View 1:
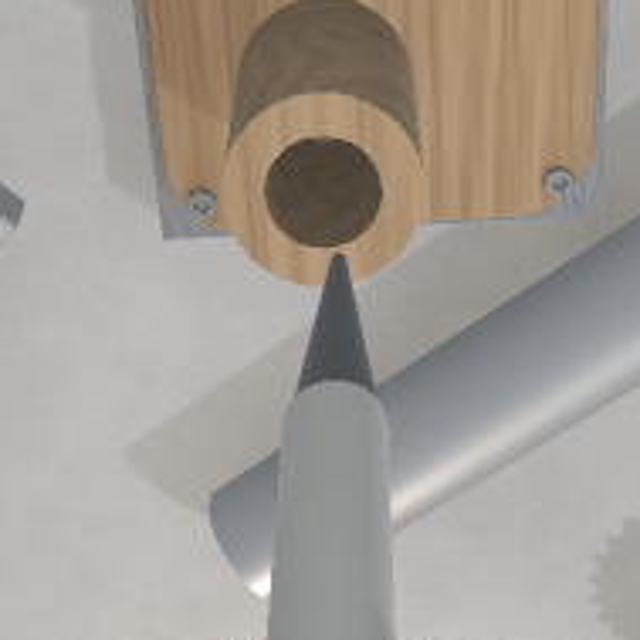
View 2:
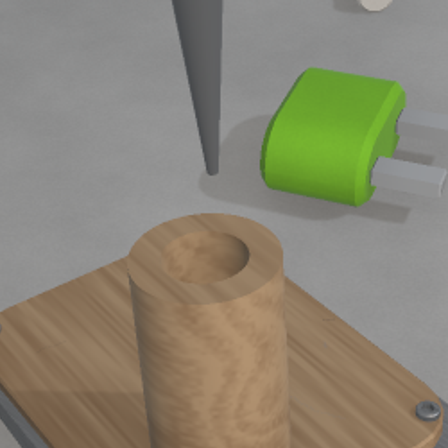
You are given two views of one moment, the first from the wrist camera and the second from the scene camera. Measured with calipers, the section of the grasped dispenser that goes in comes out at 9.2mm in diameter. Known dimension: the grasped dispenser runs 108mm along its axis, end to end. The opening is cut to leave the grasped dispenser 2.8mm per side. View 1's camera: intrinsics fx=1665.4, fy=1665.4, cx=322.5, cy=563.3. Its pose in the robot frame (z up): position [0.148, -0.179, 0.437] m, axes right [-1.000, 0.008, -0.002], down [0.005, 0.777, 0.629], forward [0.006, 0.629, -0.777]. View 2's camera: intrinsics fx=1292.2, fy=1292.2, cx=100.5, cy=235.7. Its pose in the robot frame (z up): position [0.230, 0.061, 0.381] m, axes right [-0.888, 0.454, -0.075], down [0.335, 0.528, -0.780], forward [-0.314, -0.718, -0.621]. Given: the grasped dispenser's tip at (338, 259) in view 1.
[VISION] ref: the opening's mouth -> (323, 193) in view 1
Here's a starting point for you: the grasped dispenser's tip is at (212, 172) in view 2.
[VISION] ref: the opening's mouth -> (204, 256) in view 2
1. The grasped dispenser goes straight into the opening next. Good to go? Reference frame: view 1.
Yes. It's lined up and straight, so guide it straight in.
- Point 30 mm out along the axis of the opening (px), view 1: (321, 295)
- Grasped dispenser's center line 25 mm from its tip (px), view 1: (336, 356)
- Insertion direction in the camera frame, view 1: [0.01, -0.56, 0.83]
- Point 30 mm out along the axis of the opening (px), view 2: (190, 96)
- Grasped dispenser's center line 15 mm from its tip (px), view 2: (205, 88)
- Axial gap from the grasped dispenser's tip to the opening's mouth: 16.6 mm
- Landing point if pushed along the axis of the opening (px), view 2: (219, 257)
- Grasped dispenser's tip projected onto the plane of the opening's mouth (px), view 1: (338, 205)
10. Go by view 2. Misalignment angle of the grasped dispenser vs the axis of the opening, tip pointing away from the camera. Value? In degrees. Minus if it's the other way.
0
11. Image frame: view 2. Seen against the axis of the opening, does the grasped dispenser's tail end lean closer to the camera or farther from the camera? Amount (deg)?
0°
